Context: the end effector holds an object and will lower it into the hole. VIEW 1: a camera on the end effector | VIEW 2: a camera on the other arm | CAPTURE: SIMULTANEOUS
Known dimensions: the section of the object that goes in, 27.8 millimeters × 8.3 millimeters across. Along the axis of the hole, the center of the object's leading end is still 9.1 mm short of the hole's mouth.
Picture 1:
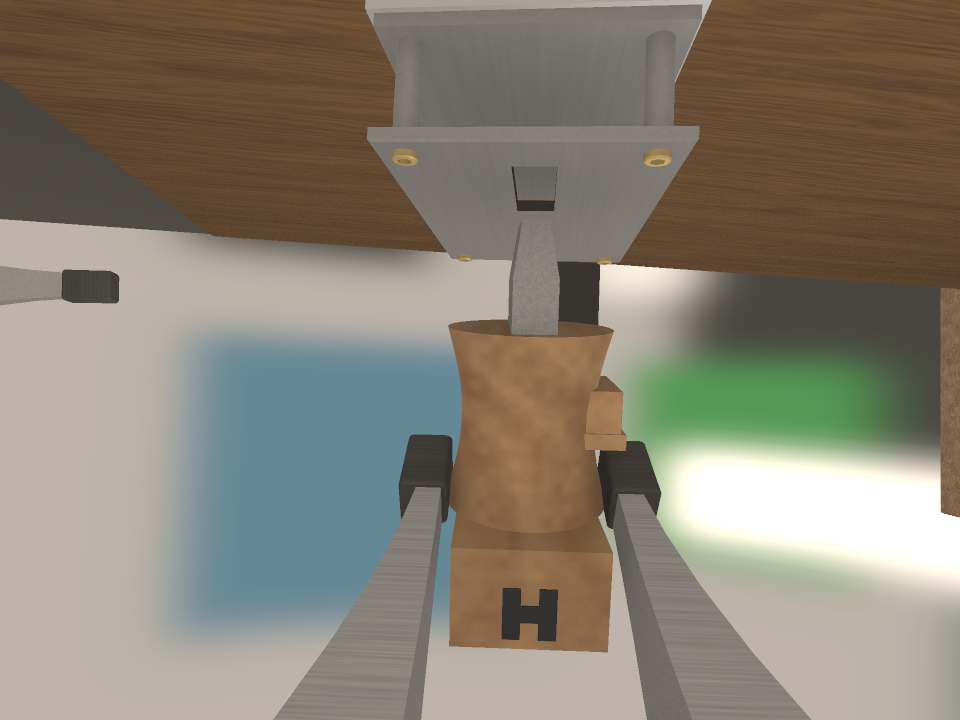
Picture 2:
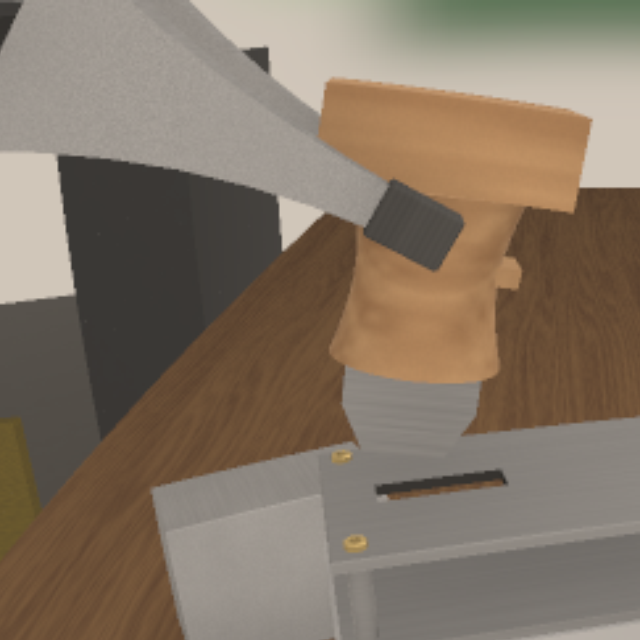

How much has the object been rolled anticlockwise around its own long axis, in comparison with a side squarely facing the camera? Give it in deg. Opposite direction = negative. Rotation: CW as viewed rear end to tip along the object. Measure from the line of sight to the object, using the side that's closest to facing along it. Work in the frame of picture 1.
-4
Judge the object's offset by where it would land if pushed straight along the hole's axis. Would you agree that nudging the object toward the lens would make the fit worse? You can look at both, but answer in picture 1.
Yes
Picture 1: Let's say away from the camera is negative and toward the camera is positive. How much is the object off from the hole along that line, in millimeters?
+7.6 mm
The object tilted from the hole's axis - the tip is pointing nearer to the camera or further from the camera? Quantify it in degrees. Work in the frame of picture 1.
11 degrees nearer
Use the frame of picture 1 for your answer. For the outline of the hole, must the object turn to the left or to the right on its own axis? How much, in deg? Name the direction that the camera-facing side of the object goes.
5 degrees left
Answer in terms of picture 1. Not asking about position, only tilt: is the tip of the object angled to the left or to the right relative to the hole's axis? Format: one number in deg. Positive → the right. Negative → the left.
0
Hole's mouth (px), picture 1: (535, 191)
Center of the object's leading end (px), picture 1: (533, 223)
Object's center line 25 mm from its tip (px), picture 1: (529, 348)
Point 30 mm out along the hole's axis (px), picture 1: (529, 332)
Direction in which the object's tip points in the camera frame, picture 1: [0.02, -0.99, -0.14]
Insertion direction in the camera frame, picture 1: [0.04, -1.00, 0.06]
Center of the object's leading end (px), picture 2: (402, 450)
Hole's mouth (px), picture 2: (440, 485)
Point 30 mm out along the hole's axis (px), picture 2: (432, 352)
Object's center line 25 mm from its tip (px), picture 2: (417, 336)
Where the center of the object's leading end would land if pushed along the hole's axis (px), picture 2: (405, 489)
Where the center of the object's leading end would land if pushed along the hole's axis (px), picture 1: (535, 178)
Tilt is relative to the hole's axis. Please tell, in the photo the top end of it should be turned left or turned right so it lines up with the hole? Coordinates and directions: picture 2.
left
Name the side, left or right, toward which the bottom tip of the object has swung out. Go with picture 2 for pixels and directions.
left
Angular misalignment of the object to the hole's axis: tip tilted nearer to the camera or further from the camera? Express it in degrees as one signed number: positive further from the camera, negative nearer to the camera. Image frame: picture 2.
-1
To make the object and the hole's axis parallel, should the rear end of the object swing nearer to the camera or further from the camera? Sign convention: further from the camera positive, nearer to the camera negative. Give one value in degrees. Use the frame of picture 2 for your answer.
-1
